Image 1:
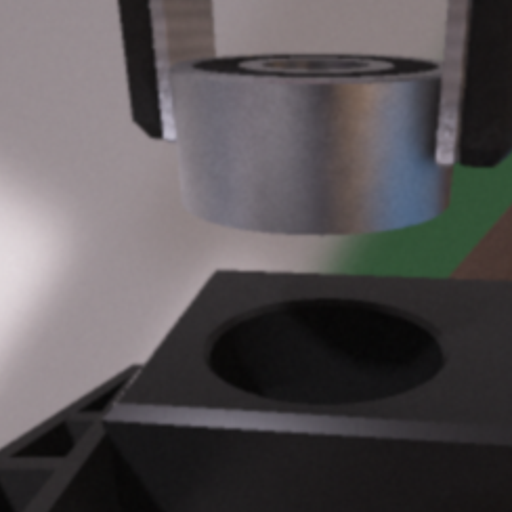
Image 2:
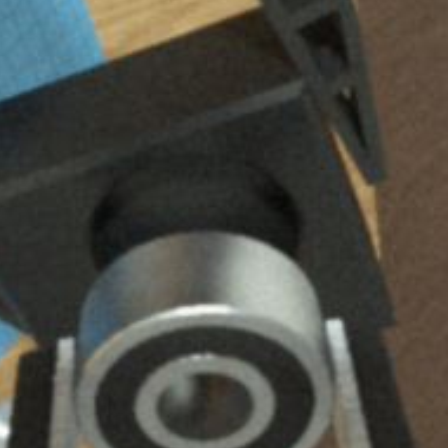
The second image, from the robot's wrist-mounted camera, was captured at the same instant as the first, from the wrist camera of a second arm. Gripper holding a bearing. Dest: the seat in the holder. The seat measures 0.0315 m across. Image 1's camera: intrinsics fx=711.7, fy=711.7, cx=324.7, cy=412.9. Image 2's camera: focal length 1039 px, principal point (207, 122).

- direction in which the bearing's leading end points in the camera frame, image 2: [-0.04, -0.53, 0.85]
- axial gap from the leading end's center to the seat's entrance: 20.4 mm
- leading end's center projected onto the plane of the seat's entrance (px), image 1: (317, 352)
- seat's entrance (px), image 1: (326, 343)
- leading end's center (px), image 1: (316, 195)
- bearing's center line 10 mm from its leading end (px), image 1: (316, 104)
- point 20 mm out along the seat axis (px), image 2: (202, 341)
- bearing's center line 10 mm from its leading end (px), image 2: (203, 383)
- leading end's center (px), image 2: (200, 326)
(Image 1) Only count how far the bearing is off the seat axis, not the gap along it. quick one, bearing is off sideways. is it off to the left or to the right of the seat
to the left
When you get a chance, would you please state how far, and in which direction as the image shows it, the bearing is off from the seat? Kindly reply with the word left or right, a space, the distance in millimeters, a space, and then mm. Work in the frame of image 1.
left 1.1 mm
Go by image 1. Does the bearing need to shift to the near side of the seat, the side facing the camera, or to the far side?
far
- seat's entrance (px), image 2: (196, 246)
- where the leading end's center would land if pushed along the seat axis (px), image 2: (194, 230)
